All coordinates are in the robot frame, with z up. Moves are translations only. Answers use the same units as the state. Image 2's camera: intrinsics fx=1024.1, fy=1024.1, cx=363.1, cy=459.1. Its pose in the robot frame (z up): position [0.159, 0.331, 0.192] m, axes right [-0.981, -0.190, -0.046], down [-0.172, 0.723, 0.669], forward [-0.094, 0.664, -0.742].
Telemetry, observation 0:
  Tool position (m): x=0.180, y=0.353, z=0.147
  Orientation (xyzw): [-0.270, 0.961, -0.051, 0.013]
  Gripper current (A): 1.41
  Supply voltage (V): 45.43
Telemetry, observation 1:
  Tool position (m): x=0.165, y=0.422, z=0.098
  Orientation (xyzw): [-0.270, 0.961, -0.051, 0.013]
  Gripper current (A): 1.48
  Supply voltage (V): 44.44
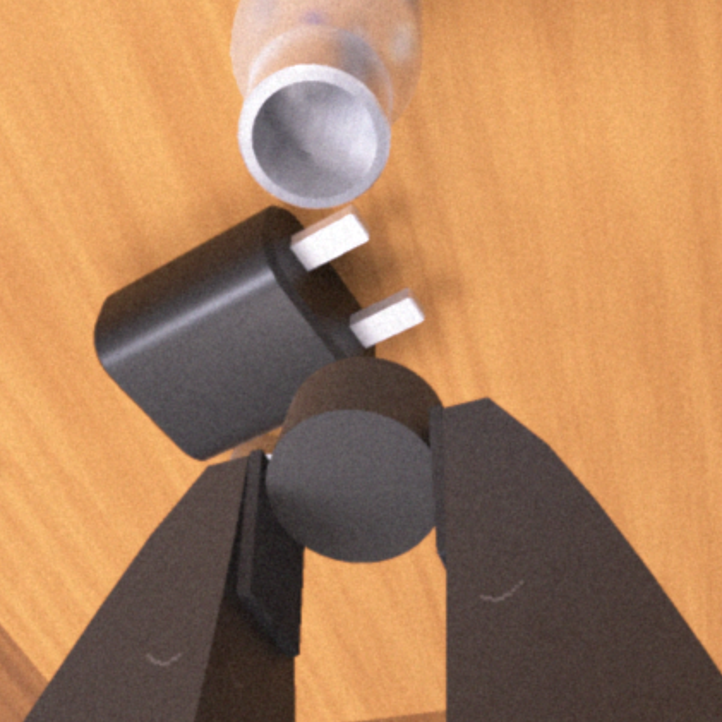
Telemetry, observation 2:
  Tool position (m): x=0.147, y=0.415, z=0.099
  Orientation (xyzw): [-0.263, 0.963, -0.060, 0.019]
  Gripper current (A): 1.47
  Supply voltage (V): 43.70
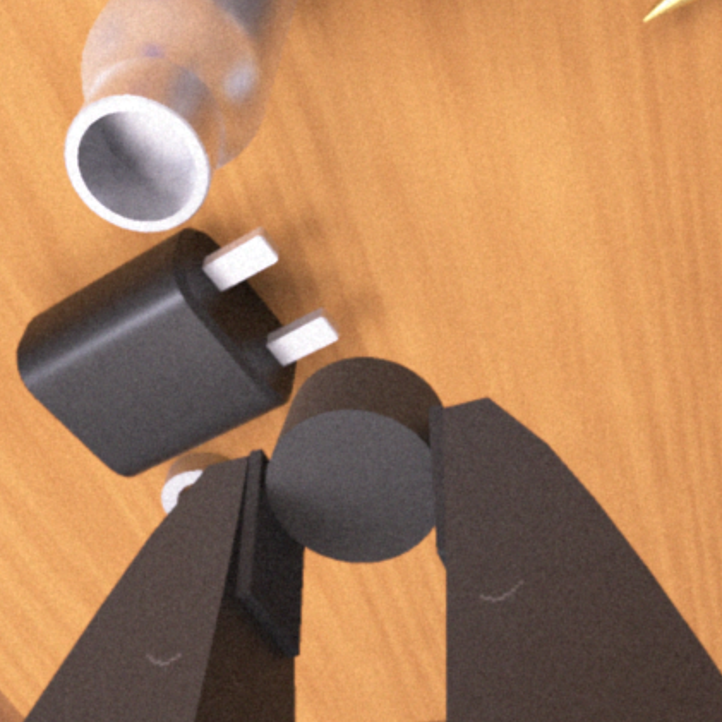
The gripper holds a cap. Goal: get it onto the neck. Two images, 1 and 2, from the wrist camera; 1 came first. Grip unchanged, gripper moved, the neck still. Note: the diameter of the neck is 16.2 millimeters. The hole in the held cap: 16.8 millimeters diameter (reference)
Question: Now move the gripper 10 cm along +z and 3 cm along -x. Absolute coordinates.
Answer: x=0.117, y=0.415, z=0.199
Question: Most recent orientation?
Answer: [-0.263, 0.963, -0.060, 0.019]
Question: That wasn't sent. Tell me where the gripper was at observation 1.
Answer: x=0.165, y=0.422, z=0.098
